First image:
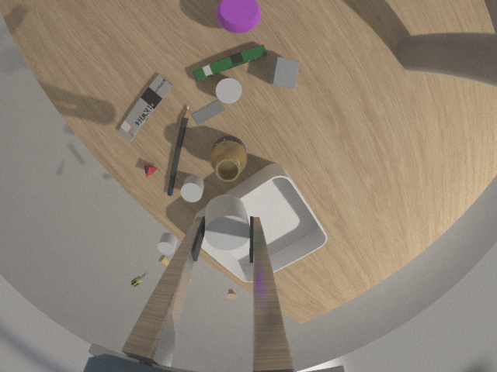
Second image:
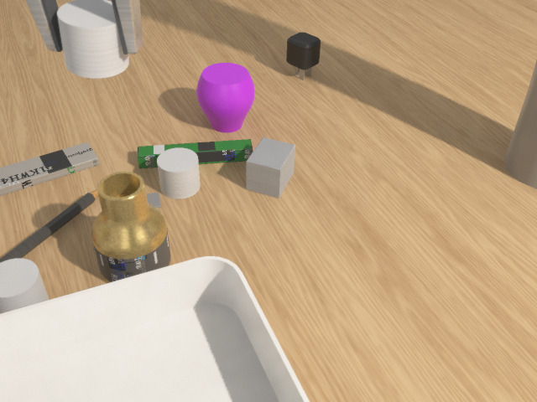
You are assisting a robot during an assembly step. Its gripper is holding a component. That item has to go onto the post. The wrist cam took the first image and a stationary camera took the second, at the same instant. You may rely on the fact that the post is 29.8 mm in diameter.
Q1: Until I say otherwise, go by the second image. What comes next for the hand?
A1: Tilt the component's tail end 4° left and 3° to the far side, pivoting on its leading end. Then guide it straight on.
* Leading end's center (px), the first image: (225, 211)
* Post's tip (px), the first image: (227, 170)
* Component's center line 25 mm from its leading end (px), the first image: (227, 231)
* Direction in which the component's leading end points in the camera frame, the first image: [-0.15, -0.47, 0.87]
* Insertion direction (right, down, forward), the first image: [-0.06, -0.46, 0.89]
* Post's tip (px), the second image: (120, 185)
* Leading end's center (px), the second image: (97, 62)
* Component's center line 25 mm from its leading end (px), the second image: (92, 19)
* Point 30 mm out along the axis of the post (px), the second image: (113, 146)
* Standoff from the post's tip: 85.8 mm
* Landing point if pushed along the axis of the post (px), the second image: (120, 185)
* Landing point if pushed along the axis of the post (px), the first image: (227, 170)
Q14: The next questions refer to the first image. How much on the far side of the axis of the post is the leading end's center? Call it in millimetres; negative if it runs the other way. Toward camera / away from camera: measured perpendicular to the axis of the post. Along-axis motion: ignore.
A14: 0.0
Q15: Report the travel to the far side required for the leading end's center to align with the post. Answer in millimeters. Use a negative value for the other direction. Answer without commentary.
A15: 0.0
